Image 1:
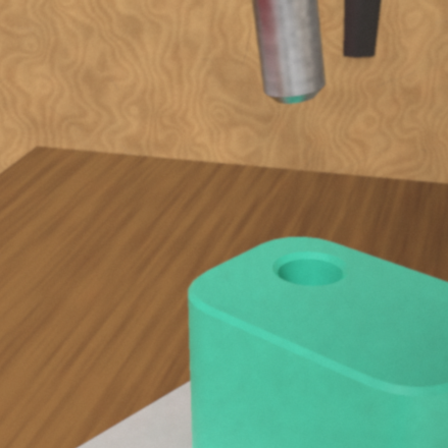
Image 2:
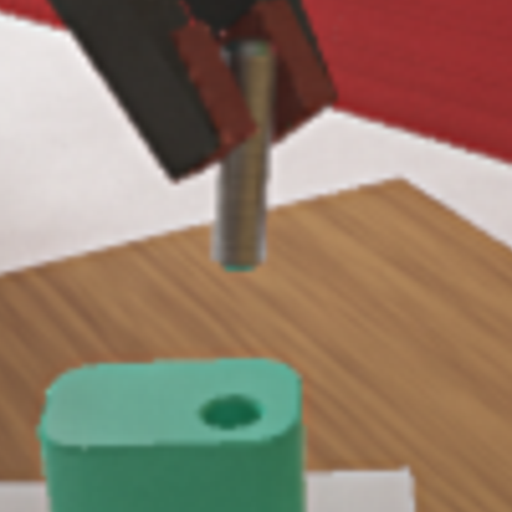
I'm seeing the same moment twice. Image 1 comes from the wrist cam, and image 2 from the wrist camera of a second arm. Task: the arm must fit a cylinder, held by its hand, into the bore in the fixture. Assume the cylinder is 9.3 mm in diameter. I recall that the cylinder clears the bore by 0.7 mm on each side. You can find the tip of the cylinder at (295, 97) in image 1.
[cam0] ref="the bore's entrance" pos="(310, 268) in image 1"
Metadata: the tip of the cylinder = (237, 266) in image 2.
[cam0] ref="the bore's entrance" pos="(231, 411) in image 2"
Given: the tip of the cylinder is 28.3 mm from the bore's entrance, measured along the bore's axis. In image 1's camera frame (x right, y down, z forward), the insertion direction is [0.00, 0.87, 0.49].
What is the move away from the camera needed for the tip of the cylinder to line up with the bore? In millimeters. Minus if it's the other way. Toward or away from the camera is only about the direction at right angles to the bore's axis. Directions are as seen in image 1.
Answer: 0.0
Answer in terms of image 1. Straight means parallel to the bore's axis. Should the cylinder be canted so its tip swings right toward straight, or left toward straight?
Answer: Left
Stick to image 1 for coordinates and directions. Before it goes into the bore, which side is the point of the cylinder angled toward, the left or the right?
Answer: It's angled toward the right.
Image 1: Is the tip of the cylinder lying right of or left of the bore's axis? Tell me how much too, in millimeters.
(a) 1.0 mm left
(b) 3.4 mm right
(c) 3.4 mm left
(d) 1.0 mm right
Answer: c
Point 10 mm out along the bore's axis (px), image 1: (313, 211)
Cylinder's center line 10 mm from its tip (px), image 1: (287, 29)
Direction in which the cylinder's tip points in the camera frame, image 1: [0.15, 0.86, 0.48]
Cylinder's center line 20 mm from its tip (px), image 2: (244, 157)
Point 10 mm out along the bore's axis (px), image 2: (228, 363)
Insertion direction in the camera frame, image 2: [0.03, 0.85, 0.52]
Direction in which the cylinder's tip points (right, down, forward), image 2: [-0.08, 0.90, 0.43]
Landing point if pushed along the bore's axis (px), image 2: (246, 405)
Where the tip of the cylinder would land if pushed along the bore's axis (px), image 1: (289, 267)
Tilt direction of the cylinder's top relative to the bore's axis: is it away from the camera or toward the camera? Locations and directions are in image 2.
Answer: Away
